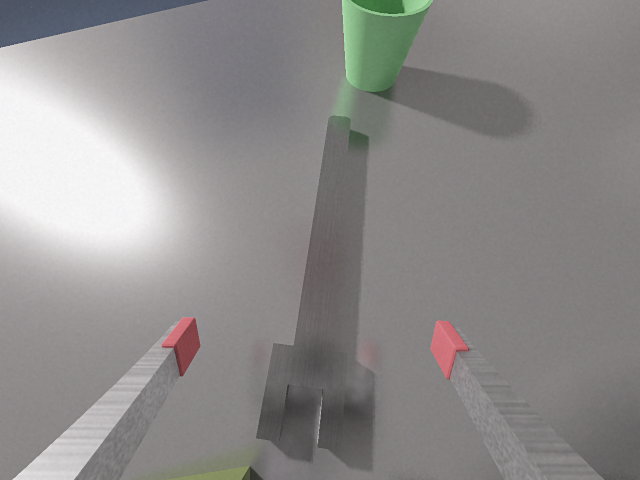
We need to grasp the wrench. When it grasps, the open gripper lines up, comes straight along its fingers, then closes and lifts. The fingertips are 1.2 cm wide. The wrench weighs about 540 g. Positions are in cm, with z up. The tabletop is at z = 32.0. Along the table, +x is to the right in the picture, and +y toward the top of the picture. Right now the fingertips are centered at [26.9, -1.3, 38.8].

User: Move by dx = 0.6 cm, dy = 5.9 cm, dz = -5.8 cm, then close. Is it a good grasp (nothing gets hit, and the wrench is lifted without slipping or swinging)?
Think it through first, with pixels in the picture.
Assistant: Open fingertips: [258, 250] and [392, 252]
Their height above the table: 1.0 cm
Way in: clear.
The fingers overlap it by 0.9 cm from their tips.
Width at the pads: 2.1 cm
Once gripped, the pads press on it about 10° from head-on.
Weight: about 540 g
Center of mass: [322, 252]
The pads can hold that.
Answer: Yes
